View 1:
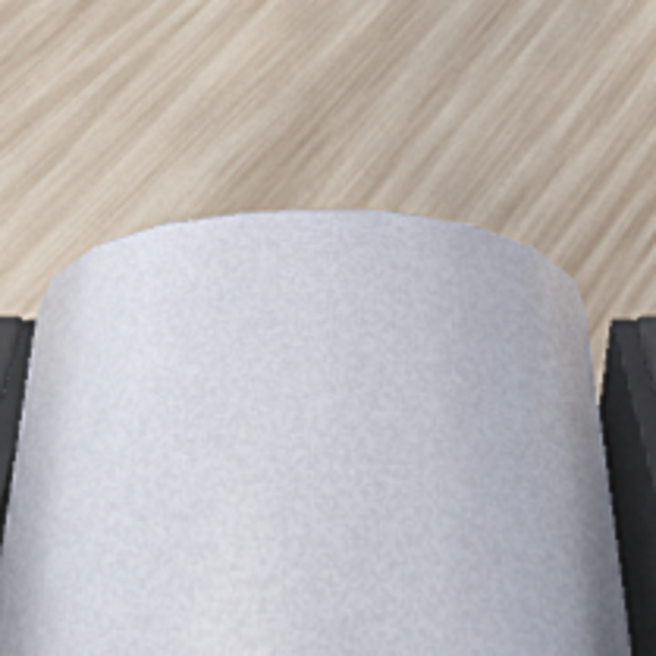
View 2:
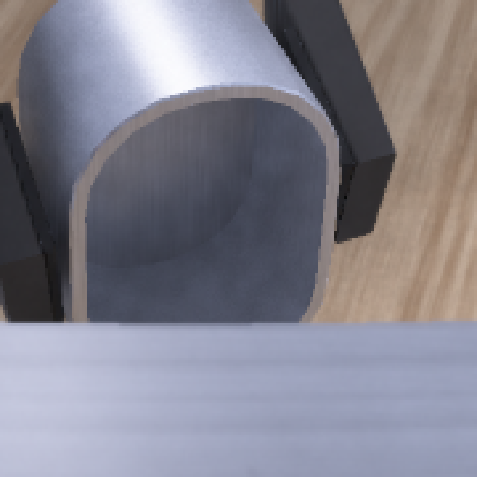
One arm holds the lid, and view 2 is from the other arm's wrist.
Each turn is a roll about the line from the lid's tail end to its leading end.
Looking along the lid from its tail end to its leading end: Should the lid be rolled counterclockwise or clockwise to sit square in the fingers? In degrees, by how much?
Clockwise, 7.2°

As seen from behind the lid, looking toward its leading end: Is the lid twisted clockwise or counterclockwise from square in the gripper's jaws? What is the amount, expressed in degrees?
Counterclockwise, 7.2°

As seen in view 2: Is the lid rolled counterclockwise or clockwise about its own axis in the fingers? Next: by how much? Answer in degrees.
Clockwise, 7.2°
